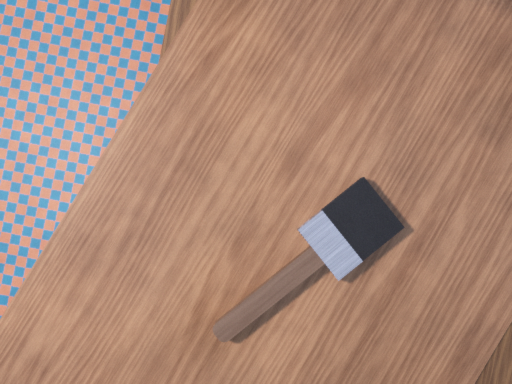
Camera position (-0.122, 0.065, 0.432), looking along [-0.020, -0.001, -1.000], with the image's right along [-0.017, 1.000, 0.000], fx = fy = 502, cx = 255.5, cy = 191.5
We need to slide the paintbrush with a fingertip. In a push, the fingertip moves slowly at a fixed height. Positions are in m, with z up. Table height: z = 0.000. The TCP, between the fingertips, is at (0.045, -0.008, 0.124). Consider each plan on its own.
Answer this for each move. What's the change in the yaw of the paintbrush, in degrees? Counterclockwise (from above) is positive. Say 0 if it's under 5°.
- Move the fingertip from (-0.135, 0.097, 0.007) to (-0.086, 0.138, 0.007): -22
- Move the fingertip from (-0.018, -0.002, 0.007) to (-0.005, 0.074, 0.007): 17
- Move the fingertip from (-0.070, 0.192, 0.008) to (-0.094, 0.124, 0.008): 19
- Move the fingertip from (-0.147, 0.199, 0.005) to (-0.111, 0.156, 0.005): 0
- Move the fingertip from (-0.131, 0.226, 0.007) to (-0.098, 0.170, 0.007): 0
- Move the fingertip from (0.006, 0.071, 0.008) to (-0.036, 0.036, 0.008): -17
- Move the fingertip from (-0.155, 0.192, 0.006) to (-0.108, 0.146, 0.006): 0
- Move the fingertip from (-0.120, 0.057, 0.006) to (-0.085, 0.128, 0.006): -12
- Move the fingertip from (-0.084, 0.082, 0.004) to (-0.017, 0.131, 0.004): 47
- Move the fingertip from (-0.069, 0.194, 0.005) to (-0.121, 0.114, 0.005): 35
